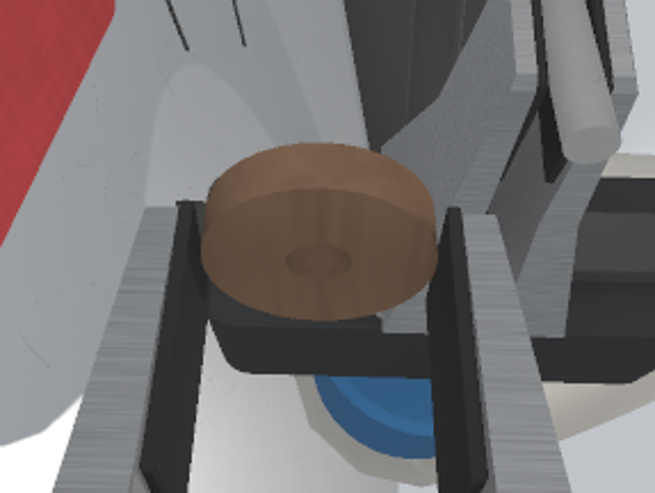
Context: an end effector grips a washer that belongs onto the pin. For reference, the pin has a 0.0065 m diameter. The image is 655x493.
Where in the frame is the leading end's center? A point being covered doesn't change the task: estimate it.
(319, 216)

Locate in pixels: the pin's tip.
(591, 145)

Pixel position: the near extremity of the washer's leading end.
(294, 141)

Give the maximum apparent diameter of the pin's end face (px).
60 px

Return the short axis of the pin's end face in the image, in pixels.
36 px

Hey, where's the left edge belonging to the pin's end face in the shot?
(562, 149)

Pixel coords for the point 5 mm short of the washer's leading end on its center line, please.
(318, 254)

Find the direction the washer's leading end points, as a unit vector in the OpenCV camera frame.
[0.03, -0.81, 0.59]

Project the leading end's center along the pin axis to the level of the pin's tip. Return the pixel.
(321, 149)

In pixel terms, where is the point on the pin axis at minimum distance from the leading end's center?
(608, 214)

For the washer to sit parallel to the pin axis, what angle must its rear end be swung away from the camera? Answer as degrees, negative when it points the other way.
0
